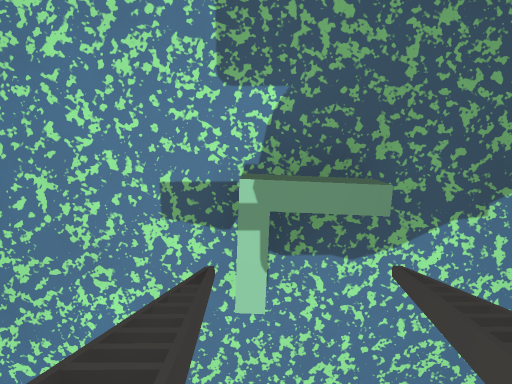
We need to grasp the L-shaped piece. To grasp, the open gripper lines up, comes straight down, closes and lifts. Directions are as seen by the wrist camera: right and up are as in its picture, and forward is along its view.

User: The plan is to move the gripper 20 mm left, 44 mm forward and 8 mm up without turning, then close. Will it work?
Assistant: Yes

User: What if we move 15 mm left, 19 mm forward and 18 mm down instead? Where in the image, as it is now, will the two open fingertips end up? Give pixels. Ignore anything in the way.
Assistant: (190, 298) and (347, 298)
